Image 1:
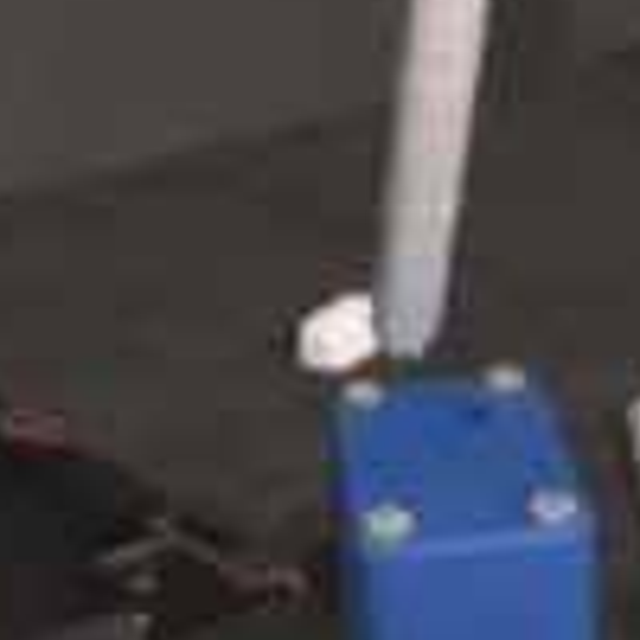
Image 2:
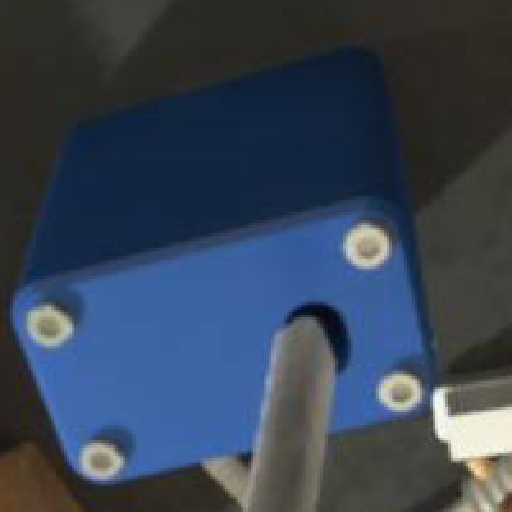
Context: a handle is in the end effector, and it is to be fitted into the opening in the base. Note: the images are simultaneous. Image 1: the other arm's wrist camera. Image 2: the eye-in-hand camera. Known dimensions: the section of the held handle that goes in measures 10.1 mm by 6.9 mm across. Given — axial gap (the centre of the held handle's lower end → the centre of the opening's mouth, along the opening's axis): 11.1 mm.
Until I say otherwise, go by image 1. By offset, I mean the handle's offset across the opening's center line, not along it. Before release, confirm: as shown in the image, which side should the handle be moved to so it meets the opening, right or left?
Right

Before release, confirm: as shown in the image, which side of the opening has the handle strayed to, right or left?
Left

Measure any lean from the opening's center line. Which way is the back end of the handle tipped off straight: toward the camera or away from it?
The back end is tipped toward the camera.
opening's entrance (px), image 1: [448, 416]
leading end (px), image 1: [399, 349]
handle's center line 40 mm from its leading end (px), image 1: [437, 74]
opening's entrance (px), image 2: [317, 341]
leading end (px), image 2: [308, 335]
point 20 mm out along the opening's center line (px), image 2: [319, 415]
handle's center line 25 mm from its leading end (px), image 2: [286, 469]
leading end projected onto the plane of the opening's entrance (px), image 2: [307, 297]
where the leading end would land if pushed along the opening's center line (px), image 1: [403, 420]
